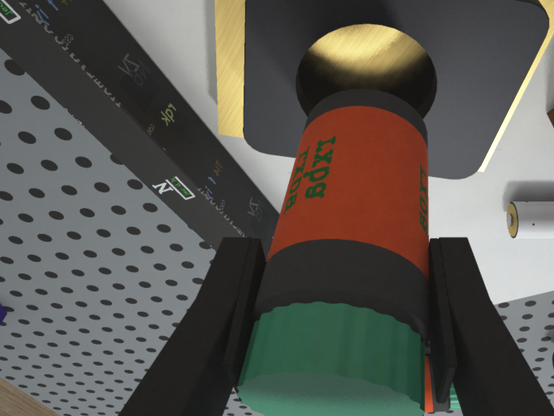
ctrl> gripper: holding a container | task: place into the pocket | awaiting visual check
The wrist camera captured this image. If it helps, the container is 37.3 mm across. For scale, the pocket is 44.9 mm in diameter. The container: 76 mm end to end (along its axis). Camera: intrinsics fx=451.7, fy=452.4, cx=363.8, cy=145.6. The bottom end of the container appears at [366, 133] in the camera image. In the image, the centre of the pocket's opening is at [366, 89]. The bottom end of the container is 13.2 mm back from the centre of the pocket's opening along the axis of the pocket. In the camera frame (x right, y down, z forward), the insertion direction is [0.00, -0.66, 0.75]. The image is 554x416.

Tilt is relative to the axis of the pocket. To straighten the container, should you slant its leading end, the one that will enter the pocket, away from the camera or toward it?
away

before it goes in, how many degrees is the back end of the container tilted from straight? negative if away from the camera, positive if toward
-3°

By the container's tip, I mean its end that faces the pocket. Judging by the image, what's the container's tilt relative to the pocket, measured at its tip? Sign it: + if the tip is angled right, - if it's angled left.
5°

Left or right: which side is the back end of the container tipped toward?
Left

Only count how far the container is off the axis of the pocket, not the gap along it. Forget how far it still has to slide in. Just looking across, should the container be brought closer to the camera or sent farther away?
closer

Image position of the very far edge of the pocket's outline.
[366, 142]

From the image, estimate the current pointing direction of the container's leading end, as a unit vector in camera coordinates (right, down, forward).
[0.09, -0.70, 0.71]

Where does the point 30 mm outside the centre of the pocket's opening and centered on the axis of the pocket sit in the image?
[366, 153]

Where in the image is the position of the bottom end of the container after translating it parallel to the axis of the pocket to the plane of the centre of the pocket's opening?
[366, 107]

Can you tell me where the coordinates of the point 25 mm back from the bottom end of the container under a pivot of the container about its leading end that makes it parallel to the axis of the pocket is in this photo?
[366, 193]
